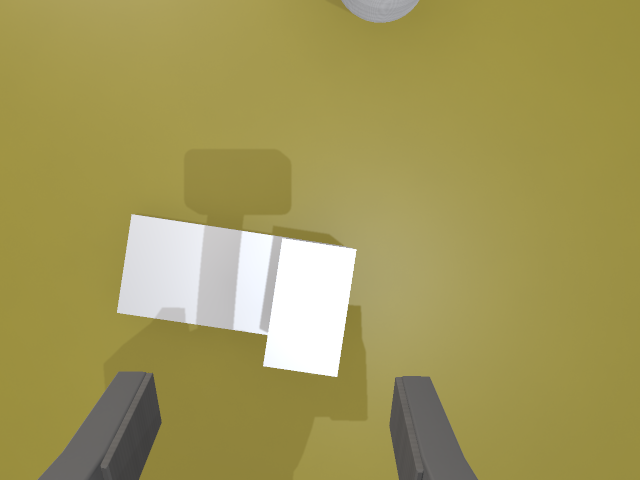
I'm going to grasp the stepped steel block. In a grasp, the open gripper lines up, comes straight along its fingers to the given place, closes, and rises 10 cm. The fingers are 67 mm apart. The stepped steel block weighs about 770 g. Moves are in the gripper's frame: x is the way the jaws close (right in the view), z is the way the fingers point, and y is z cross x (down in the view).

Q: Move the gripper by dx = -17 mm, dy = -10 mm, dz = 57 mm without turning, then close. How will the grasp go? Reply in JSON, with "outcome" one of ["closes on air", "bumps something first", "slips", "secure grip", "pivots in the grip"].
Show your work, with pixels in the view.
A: Open fingertips: [160, 267] and [330, 271]
Their height above the table: 34 mm
Way in: a finger hits the stepped steel block at [343, 338].
Answer: {"outcome": "bumps something first"}
